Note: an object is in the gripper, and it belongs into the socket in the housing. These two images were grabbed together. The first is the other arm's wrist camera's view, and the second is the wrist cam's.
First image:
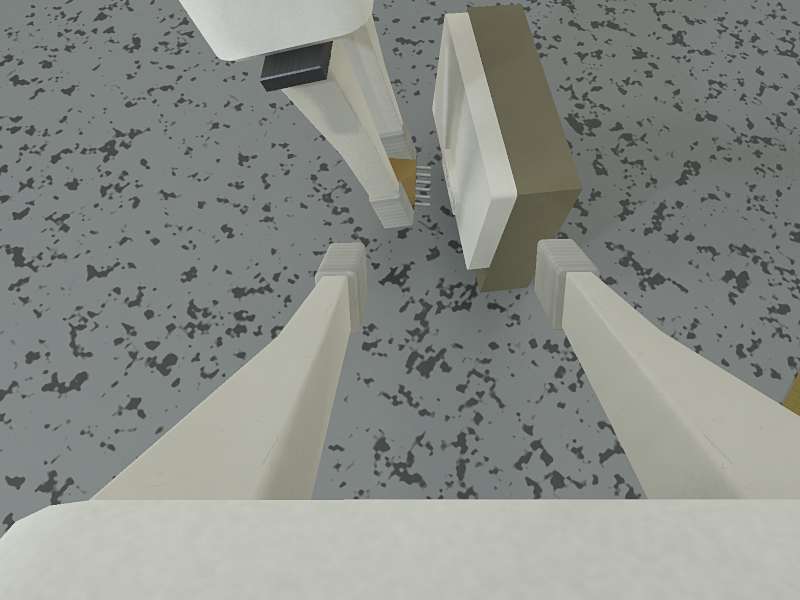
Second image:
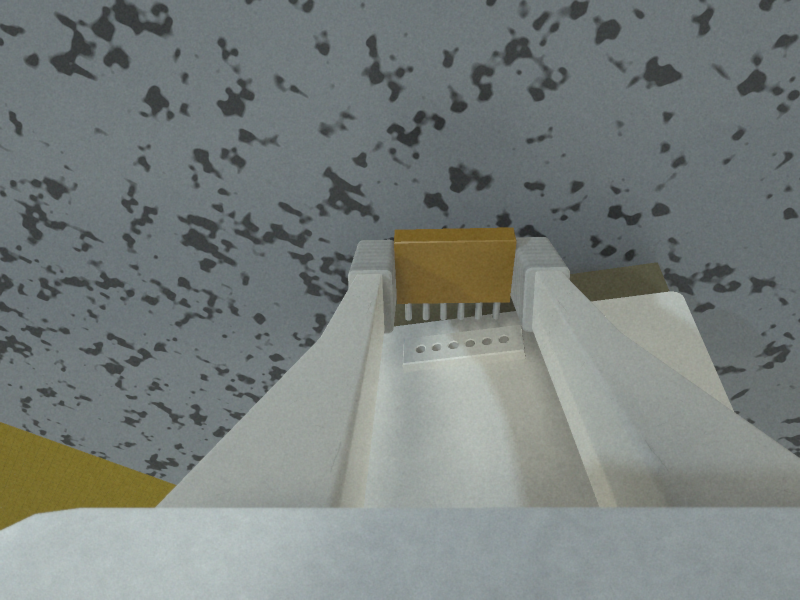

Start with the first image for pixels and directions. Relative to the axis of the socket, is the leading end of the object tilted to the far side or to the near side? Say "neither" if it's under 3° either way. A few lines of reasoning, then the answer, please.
If it were straight, the object would be seen about 80° from end-on
It's seen about 87° from end-on
Its back end leans 87 - 80 = 7° to the far side, so its leading end points to the near side
Answer: near side

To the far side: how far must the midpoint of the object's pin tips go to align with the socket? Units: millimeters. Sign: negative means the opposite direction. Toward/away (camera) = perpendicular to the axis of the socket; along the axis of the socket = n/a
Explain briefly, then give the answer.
The first image: leading end at (430, 186), socket at (448, 182)
The second image: leading end at (452, 317), socket at (461, 343)
Let g be the gap along the axis, d the offset away from the first image's camera, and s the offset downward in the first image
s ≈ 1.5 mm
In the first image it looks 10.1 mm out along the axis: 0.98 g + 0.2 d = 10.1
In the second image it looks -1.0 mm across the axis (right is positive): 0.69 d - 0.72 s = -1.0
Solving: g = 10.3 mm, d = 0.1 mm
Answer: -0.1

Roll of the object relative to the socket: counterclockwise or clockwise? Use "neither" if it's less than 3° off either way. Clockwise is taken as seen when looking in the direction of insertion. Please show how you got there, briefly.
Across its leading end, its midline runs from (429, 206) to (430, 167)
Matched to the socket, that would run from (429, 206) to (430, 166)
So it's rolled about 2° counterclockwise
Answer: neither

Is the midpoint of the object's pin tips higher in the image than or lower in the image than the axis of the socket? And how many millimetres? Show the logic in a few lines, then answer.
Leading end at (430, 186), socket at (448, 182)
Gap along the axis ≈ 10.3 mm
Pushed straight in, it lands at (448, 184)
Its miss has a component of 2.7 px toward the bottom of the picture
Scale that way ≈ 1.83 px/mm
Offset = 2.7 / 1.83 = 1.5 mm
Answer: 1.5 mm lower
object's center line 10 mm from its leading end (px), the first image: (412, 185)
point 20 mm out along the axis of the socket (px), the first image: (412, 185)
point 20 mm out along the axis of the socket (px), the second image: (450, 294)
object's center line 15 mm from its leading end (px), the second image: (453, 278)
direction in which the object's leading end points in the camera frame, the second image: [0.04, 0.75, 0.66]
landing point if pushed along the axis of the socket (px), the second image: (457, 341)

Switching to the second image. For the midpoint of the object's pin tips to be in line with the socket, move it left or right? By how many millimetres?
0.9 mm right
